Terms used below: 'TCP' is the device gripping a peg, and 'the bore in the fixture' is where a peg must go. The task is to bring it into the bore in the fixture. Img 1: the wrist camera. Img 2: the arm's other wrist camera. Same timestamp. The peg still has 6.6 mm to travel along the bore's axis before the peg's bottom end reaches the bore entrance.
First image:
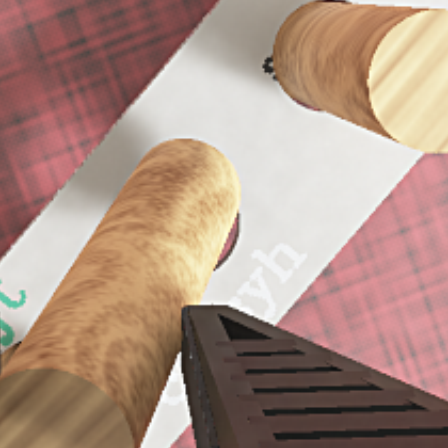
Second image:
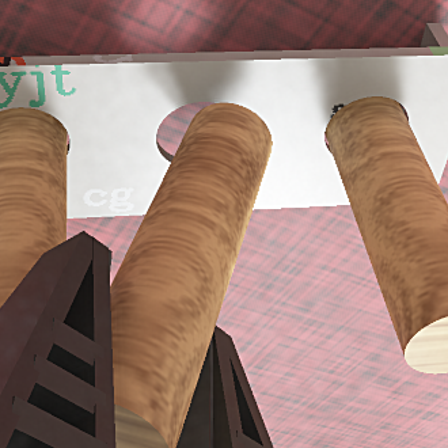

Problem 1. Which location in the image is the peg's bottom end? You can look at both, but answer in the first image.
(186, 189)
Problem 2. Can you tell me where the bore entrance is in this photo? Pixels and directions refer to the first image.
(184, 224)
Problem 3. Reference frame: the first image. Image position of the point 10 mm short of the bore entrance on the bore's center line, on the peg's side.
(192, 237)
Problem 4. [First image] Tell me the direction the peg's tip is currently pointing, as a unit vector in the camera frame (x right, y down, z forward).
[0.25, -0.34, 0.91]
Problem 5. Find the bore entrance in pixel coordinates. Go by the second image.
(200, 136)
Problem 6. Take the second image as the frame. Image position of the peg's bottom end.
(230, 139)
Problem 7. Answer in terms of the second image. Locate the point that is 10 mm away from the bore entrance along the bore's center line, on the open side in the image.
(206, 171)
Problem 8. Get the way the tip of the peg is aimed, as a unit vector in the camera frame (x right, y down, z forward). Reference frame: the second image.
[0.25, -0.57, 0.79]
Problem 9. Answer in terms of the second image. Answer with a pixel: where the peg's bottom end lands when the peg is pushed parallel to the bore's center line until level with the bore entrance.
(225, 117)
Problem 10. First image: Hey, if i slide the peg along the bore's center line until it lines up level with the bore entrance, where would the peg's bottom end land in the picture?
(181, 183)
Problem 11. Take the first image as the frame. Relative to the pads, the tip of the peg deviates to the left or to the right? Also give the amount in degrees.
right, 16 deg
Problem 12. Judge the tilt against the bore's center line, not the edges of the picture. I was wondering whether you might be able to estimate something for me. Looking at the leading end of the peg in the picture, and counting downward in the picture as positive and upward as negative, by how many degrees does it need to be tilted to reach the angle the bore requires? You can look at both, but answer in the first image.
+13°
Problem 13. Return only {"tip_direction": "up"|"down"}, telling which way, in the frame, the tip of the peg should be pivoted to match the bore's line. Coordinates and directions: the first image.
{"tip_direction": "down"}
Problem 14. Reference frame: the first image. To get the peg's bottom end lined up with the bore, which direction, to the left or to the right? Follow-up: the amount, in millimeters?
right, 0.5 mm
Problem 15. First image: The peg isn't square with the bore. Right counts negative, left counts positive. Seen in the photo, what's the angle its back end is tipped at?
18°
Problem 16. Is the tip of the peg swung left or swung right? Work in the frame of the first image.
It's swung right.
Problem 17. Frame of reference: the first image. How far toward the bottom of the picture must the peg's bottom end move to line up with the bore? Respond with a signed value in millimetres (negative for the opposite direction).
+6.5
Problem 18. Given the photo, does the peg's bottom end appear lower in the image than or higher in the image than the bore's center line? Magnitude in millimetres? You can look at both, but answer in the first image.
higher, 6.5 mm
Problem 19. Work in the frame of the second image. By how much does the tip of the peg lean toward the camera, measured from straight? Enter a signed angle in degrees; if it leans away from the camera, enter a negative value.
-11°
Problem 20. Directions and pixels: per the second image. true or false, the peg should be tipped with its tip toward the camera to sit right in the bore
true
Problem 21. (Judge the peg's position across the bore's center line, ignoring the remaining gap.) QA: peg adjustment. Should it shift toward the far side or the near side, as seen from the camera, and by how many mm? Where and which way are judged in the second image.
Far side, 3.5 mm
